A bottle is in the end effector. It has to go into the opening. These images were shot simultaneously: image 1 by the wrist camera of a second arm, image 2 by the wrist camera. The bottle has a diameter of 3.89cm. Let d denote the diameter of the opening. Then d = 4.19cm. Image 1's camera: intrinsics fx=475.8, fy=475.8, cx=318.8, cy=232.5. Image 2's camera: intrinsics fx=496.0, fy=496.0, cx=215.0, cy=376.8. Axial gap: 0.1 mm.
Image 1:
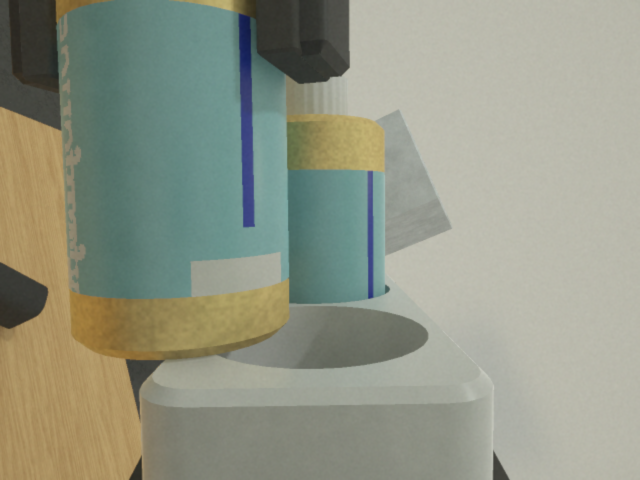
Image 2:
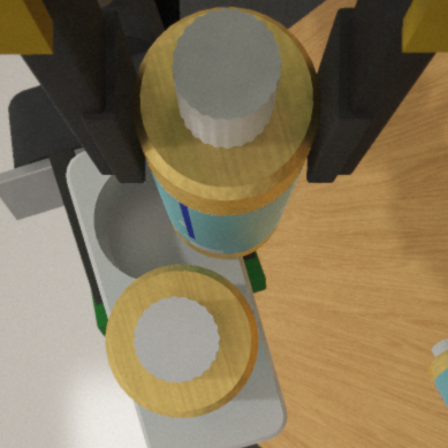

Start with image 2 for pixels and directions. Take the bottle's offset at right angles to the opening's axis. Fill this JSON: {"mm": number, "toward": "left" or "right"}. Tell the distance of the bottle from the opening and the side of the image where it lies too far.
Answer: {"mm": 24.3, "toward": "right"}

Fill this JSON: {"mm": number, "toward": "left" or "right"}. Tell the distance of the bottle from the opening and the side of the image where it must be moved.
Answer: {"mm": 24.3, "toward": "left"}
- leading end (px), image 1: [187, 329]
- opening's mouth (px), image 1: [314, 330]
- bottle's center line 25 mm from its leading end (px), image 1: [183, 197]
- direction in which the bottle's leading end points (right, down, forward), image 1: [0.01, 1.00, 0.07]
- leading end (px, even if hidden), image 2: [225, 201]
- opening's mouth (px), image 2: [155, 219]
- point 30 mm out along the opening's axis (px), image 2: [140, 189]
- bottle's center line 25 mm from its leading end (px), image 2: [225, 174]
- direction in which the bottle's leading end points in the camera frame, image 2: [0.02, -0.04, 1.00]
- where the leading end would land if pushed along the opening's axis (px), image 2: [225, 201]
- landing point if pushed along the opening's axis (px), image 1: [187, 330]
